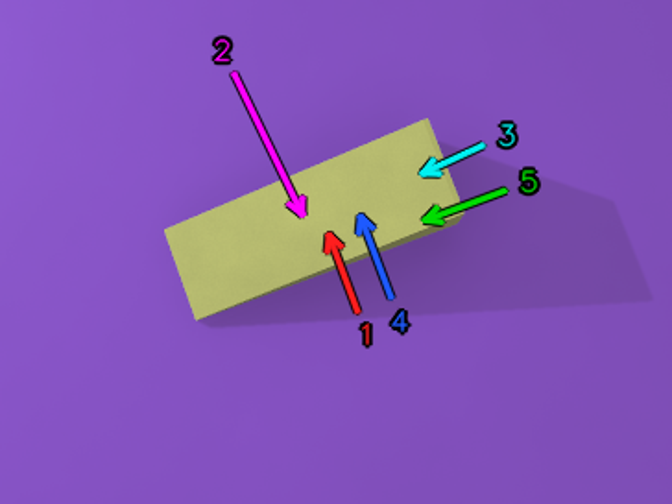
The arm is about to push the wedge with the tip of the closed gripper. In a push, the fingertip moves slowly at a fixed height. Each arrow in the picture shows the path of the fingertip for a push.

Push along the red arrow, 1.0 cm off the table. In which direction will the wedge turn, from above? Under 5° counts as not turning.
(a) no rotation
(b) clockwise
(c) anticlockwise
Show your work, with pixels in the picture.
The push goes from (357, 311) to (329, 235).
In the picture, it goes mostly up.
The center of mass is at (346, 210).
The push's line passes left of the center of mass.
Pushing up, left of the center of mass, turns it clockwise.
Answer: b
